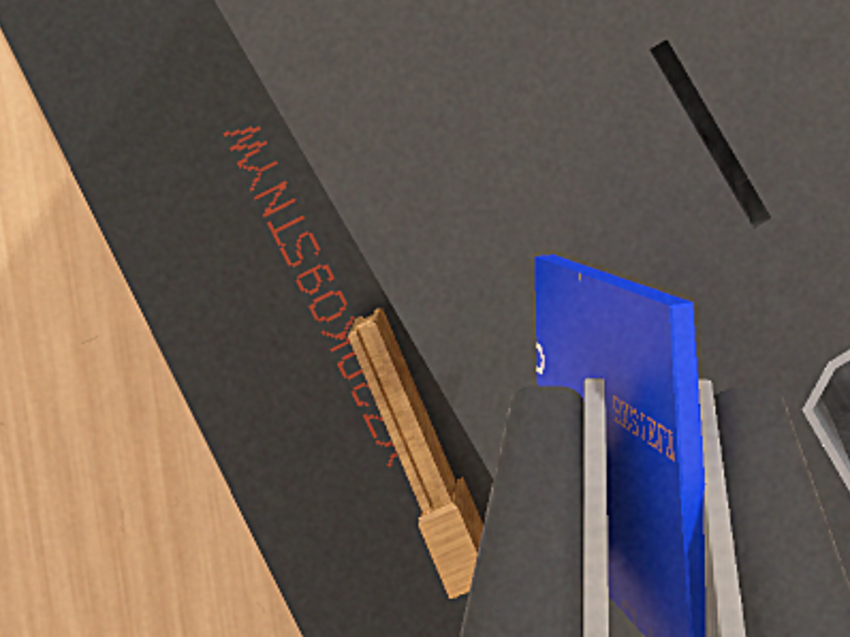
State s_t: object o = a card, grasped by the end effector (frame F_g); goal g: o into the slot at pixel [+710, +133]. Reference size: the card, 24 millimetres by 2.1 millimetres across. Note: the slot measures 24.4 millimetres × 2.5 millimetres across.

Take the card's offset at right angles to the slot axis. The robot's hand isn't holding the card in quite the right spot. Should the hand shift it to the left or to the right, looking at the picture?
It should shift it to the right.
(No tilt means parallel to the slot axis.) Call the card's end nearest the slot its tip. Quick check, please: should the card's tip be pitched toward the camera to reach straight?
Yes
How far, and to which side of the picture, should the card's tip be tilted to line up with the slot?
23.9° to the right
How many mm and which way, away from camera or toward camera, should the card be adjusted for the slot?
19 mm toward the camera.
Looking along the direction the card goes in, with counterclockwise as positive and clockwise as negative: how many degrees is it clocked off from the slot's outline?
-31.3°
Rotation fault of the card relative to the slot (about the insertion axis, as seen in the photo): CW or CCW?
CW
